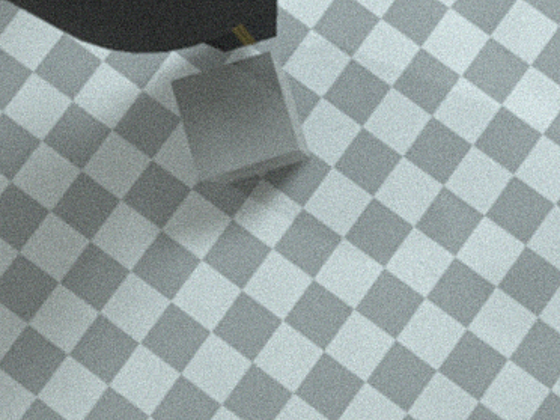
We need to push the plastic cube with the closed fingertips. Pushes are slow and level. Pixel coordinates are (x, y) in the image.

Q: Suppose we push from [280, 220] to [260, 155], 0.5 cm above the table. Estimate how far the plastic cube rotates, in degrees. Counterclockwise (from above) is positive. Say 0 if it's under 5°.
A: 0

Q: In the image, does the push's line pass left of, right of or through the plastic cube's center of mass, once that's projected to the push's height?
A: Through it
